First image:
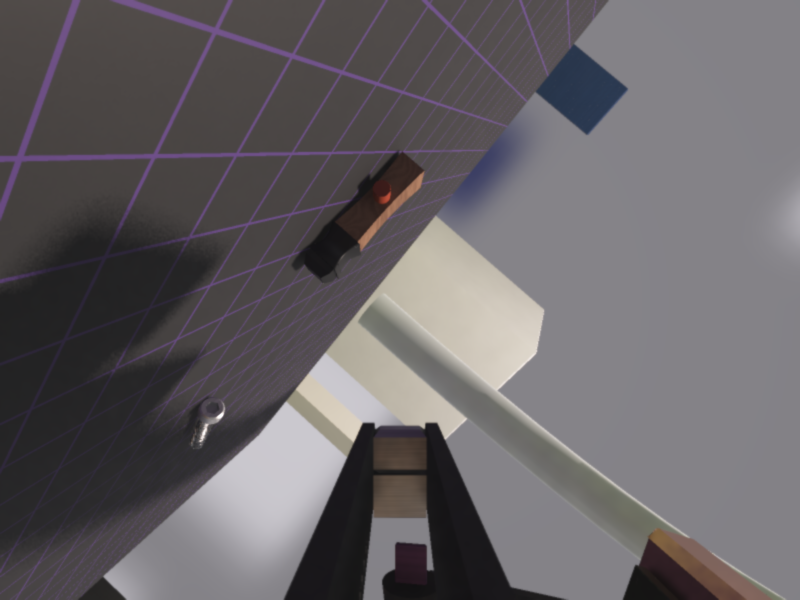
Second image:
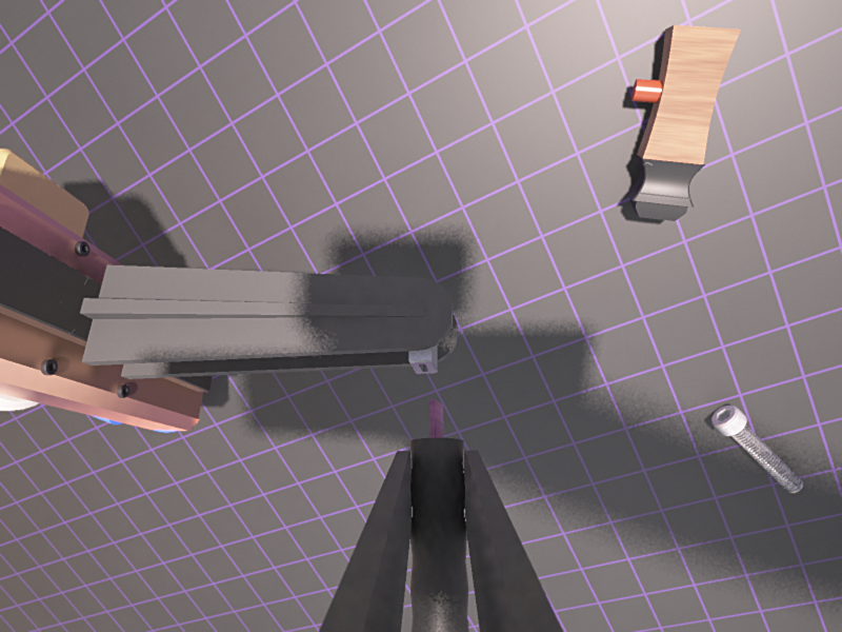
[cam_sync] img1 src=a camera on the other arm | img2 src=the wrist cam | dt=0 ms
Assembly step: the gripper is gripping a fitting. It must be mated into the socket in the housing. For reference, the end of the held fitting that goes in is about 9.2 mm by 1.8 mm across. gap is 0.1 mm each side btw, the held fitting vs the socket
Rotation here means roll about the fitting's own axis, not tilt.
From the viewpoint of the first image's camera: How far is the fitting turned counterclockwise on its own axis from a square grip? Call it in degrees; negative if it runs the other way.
-14.7

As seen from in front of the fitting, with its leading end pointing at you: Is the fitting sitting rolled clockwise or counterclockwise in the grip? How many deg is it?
Clockwise, 14.7°

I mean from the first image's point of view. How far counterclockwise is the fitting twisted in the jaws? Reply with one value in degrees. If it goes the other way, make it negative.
-14.7
